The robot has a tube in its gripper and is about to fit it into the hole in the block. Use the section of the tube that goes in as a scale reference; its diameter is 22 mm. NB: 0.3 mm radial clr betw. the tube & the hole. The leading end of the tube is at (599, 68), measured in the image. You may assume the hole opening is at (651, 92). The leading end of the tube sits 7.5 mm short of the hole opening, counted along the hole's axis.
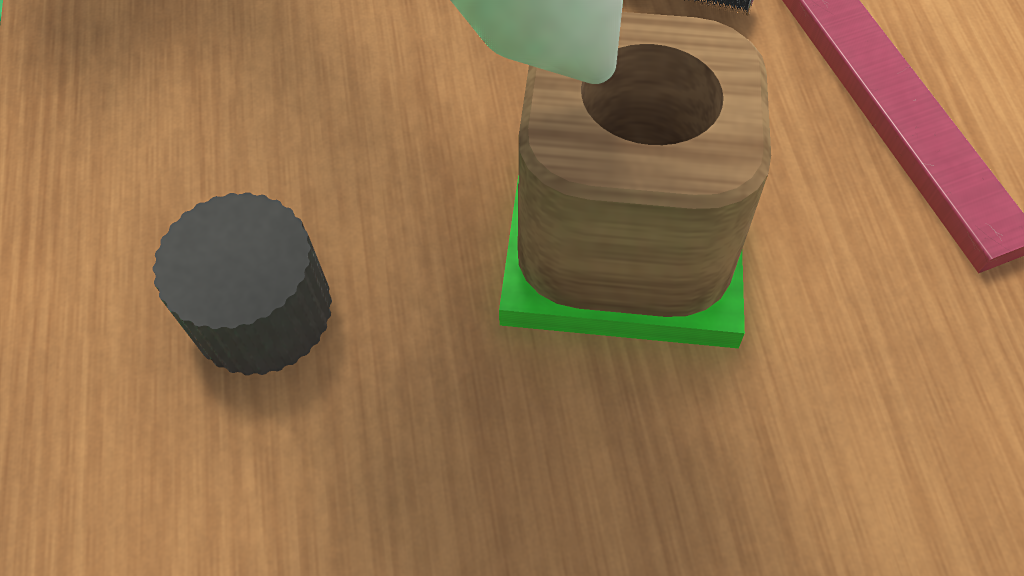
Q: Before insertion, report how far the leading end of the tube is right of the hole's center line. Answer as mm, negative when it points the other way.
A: -8.6
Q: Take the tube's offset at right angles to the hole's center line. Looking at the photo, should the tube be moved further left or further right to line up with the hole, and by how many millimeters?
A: Further right, 8.6 mm
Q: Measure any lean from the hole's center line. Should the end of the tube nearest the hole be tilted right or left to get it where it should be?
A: left
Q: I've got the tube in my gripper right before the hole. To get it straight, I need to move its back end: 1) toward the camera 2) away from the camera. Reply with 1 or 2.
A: 2
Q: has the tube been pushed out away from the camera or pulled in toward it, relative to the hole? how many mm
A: pulled in toward the camera, 4.0 mm
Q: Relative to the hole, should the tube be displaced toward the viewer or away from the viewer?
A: Away from the viewer
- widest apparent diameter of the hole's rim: 142 px
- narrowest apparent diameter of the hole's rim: 100 px
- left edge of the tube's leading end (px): (582, 70)
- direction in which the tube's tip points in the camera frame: [0.42, 0.33, 0.84]
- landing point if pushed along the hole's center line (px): (595, 103)
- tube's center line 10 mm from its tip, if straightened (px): (604, 15)
